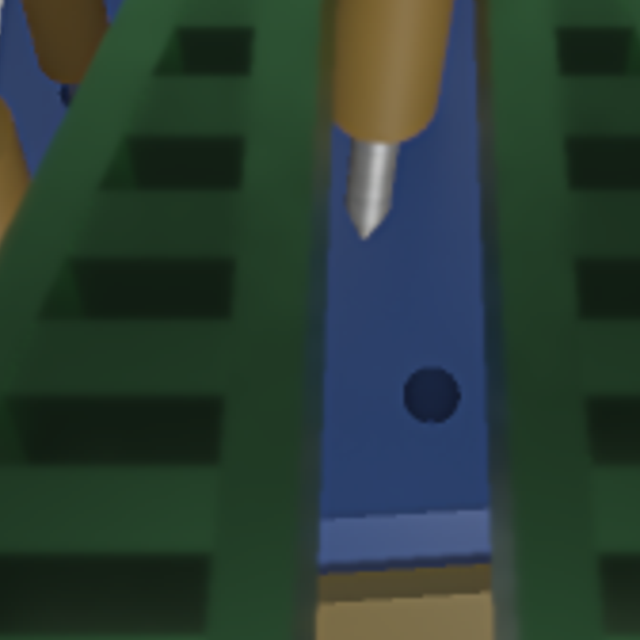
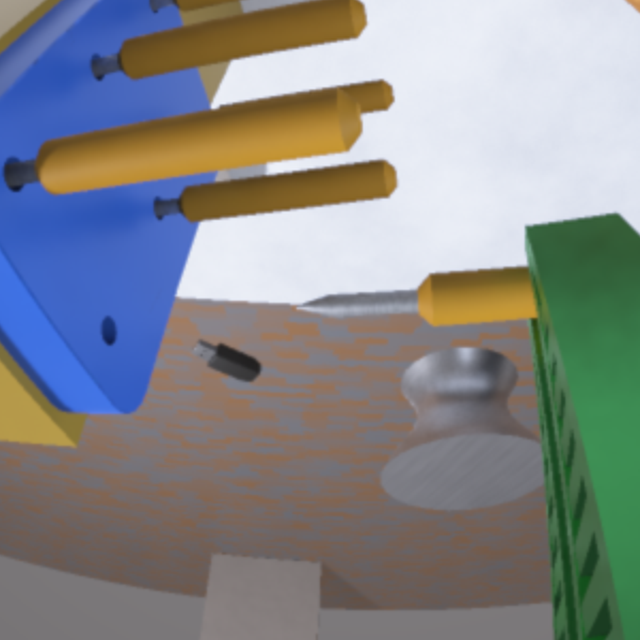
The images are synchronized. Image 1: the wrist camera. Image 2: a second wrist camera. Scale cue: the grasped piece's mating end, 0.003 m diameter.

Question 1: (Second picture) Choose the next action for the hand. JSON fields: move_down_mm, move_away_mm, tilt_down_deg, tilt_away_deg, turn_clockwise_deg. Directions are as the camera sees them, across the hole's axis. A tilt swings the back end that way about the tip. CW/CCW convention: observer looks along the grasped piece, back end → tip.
{"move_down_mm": 1.6, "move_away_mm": 5.5, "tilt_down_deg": -3, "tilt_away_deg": -3, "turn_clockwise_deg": 0}
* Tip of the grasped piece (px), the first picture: (363, 235)
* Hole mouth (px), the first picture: (431, 395)
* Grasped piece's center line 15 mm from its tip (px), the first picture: (377, 117)
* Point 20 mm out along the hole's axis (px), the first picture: (434, 282)
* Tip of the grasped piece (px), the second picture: (296, 307)
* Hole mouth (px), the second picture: (109, 330)
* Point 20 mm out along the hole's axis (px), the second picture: (224, 324)
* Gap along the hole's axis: 32.7 mm
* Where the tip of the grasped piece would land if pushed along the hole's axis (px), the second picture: (89, 321)
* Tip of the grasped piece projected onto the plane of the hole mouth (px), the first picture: (370, 430)
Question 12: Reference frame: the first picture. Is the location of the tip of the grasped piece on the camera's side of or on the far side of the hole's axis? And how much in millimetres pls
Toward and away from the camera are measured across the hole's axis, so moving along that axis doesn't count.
2.8 mm to the camera's side
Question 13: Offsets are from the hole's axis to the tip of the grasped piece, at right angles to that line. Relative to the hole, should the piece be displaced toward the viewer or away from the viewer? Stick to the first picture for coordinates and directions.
Away from the viewer
